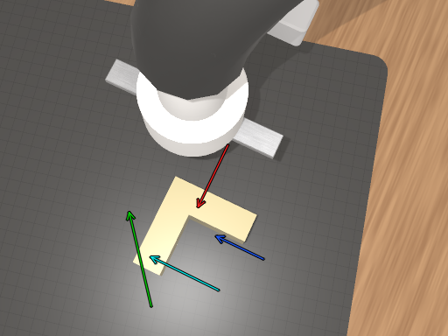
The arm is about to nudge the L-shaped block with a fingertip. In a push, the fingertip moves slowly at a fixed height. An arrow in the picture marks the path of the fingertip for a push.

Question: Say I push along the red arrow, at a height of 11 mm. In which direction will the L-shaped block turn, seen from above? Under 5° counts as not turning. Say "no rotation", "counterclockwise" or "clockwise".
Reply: no rotation
